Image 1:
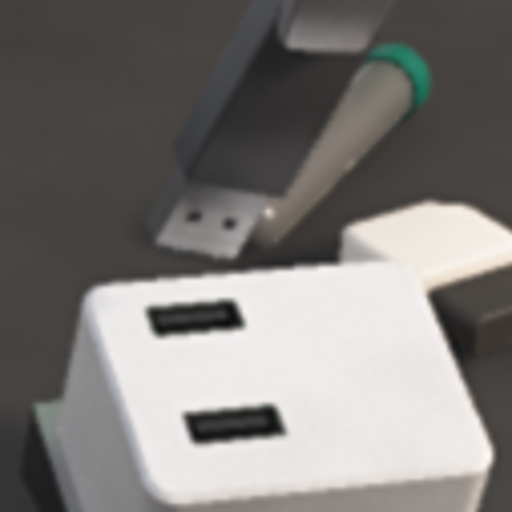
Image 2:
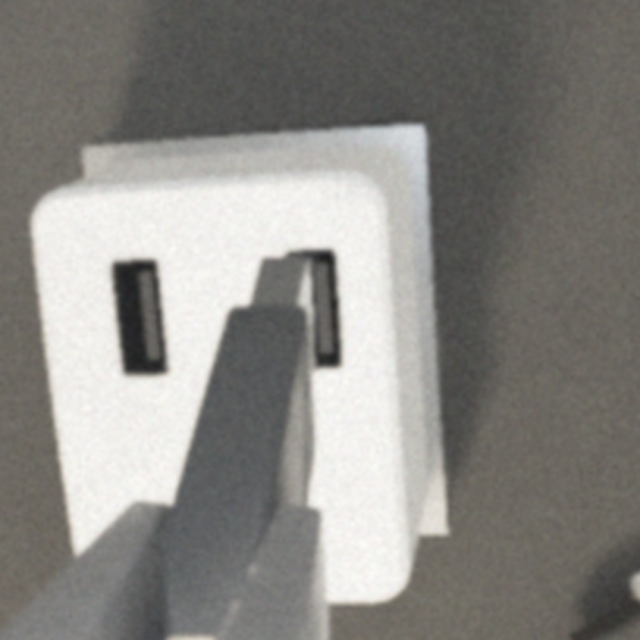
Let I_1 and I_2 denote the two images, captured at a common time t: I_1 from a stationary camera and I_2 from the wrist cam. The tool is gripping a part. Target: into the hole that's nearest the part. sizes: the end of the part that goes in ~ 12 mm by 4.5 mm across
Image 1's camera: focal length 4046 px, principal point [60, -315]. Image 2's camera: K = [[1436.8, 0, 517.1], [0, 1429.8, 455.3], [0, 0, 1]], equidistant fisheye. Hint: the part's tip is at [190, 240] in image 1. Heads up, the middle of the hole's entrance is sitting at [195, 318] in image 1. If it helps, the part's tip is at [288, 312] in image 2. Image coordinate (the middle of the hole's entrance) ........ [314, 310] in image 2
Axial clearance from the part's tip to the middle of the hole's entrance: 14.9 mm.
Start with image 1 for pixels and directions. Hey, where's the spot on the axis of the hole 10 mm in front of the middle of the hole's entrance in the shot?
[207, 265]
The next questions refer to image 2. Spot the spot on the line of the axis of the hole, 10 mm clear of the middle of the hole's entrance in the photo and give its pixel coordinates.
[297, 332]
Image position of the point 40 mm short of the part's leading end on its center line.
[229, 589]
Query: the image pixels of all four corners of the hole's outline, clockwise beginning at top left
[284, 251], [334, 249], [343, 368], [294, 369]
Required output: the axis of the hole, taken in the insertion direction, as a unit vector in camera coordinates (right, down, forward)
[0.03, -0.32, 0.95]
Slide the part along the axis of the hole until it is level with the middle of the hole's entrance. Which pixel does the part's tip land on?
[314, 280]
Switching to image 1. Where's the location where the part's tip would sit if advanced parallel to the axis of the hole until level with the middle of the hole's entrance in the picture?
[172, 318]
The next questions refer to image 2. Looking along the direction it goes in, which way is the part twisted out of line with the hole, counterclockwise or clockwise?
It's twisted 4° clockwise out of line.
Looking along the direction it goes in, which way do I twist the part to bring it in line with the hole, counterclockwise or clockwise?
Twist it 4° counterclockwise.
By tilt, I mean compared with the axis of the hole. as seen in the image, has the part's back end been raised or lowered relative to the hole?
it's been lowered.
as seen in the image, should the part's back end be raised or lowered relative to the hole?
it should be raised.
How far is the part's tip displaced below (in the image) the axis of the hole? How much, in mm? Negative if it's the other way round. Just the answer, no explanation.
-3.2
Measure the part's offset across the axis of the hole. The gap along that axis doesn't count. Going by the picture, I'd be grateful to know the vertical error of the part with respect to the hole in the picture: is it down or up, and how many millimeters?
Up, 3.2 mm
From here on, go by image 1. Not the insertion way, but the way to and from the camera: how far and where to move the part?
1.1 mm farther from the camera
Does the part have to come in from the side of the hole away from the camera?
No
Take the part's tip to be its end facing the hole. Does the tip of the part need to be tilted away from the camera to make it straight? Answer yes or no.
yes
